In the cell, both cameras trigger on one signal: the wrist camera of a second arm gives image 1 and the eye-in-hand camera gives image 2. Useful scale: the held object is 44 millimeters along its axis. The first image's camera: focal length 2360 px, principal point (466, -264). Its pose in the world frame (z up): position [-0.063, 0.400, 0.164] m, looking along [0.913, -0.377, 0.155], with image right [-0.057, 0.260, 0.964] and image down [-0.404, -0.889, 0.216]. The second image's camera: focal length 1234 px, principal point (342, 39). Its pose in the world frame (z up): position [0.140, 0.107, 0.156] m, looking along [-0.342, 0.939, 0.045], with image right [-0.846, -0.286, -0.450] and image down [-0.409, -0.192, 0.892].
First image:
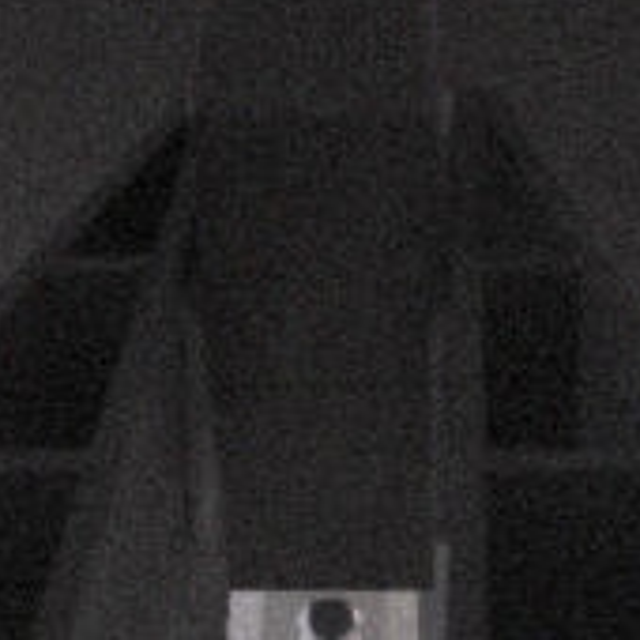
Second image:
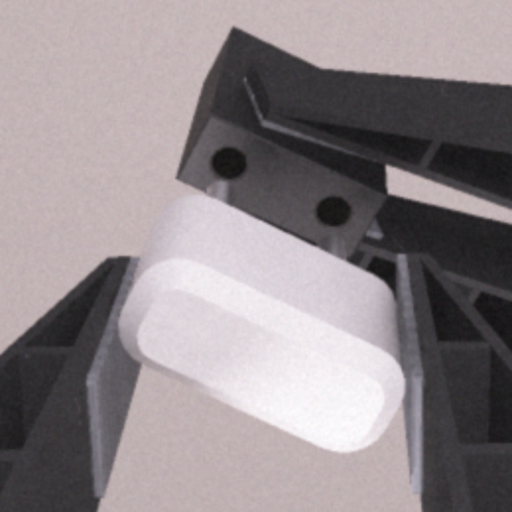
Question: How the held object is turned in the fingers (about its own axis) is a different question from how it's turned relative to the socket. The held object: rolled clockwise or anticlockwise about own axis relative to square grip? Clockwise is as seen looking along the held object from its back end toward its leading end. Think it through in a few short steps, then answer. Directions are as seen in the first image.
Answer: Across its leading end, its midline runs from (307, 502) to (364, 504)
Square in the fingers, that would run from (311, 490) to (360, 516)
So it's rolled about 28° clockwise
Answer: clockwise
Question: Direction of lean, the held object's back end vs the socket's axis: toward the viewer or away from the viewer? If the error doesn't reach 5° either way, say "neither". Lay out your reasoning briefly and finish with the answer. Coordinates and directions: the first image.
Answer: Leading end at (335, 503)
10 mm back along its center line: (328, 584)
If it were straight, that would be at (340, 587)
The difference has a component of 3.9 px away from the viewer
At about 11.37 px/mm, that's 3.9 / 11.37 = 0.3 mm
Its back end leans asin(0.3 / 10) = 2° that way, so its leading end points toward the viewer
Answer: neither
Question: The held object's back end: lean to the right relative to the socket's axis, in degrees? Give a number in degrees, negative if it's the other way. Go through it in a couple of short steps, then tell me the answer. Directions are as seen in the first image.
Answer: Leading end at (335, 503)
10 mm back along its center line: (328, 584)
If it were straight, that would be at (340, 587)
The difference has a component of 11.1 px to the left
At about 13.25 px/mm, that's 11.1 / 13.25 = 0.8 mm
Its back end leans asin(0.8 / 10) = 5° that way, so its leading end points to the right
Answer: -5
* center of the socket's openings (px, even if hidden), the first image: (343, 396)
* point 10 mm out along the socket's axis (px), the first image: (347, 488)
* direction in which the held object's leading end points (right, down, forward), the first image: [0.09, -0.81, -0.59]
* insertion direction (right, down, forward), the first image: [0.00, -0.82, -0.57]
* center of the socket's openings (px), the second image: (281, 188)
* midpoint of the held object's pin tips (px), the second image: (276, 219)
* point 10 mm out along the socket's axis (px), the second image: (278, 218)
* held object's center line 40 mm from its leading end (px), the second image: (263, 351)
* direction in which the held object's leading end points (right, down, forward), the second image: [-0.01, -0.26, 0.97]
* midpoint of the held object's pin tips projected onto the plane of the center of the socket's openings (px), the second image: (280, 182)
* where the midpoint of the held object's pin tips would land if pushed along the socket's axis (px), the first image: (330, 389)
